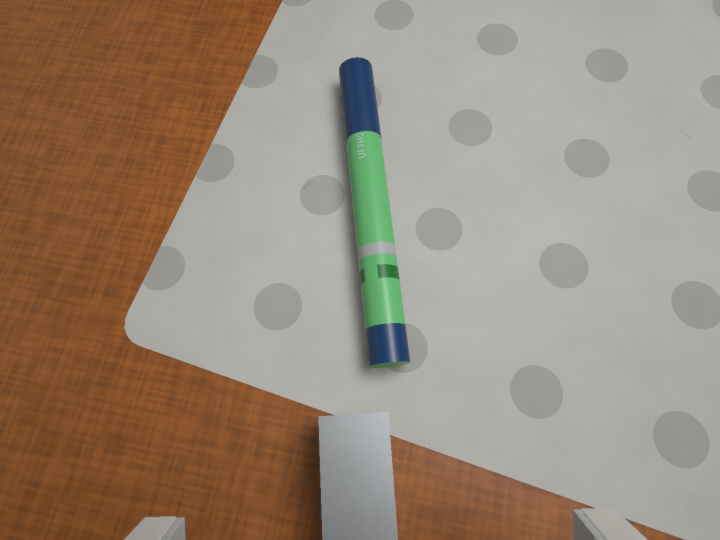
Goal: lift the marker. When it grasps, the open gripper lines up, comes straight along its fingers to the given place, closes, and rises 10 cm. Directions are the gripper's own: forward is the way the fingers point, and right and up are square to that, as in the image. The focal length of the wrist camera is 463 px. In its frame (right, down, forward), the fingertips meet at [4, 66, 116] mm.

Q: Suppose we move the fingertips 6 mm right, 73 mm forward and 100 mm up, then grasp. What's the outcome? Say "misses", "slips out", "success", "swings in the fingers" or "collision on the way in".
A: misses
